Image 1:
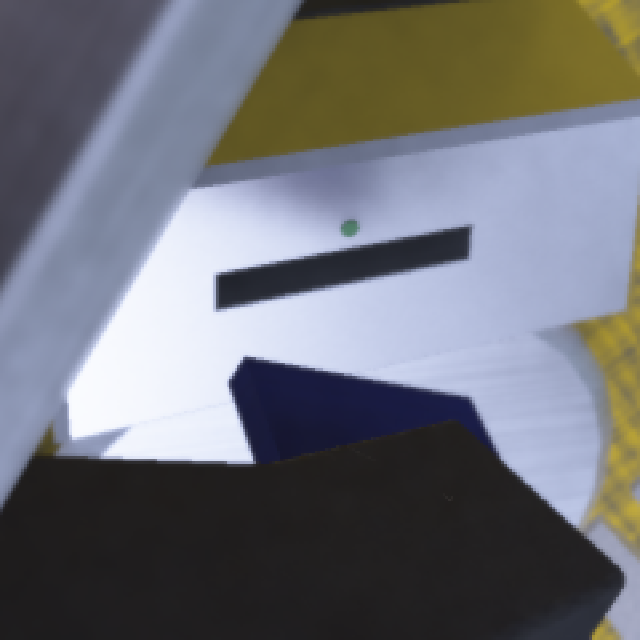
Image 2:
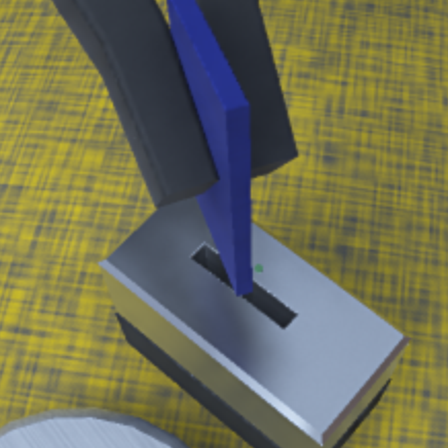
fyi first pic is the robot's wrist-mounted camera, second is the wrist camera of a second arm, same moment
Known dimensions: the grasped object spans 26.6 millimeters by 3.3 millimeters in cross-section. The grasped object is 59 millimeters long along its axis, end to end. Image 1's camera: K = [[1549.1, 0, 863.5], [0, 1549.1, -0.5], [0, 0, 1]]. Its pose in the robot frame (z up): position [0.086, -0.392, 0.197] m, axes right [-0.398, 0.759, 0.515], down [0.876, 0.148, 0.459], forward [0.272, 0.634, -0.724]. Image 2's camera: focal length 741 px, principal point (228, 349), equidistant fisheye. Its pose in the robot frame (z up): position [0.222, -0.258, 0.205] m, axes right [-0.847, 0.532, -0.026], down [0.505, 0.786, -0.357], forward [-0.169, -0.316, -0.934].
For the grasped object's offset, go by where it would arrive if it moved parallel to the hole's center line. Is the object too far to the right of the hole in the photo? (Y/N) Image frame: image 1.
N

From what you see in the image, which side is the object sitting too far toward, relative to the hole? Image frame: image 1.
The left

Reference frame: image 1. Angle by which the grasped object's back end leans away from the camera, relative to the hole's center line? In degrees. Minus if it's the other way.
1

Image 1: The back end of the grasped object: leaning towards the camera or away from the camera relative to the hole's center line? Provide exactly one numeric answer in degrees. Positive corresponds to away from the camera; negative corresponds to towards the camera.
1

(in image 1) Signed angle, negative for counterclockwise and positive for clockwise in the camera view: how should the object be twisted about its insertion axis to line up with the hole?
-29°

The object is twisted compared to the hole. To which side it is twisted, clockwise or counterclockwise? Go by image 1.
Clockwise

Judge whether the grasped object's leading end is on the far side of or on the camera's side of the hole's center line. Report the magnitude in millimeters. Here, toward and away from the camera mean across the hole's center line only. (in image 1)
Far side, 0.2 mm
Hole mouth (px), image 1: (348, 266)
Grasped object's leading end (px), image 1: (355, 388)
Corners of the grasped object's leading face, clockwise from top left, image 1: (243, 354), (469, 395), (454, 419), (226, 381)
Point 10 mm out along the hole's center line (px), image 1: (374, 320)
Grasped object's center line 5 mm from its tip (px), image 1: (368, 421)
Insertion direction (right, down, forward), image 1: [-0.51, -0.46, 0.72]
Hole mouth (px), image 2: (243, 284)
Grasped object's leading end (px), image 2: (222, 240)
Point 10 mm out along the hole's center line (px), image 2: (242, 264)
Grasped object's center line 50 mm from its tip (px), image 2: (207, 81)
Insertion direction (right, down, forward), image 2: [0.03, 0.36, 0.93]
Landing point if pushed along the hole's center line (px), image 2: (224, 279)
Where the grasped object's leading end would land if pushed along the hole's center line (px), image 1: (310, 285)
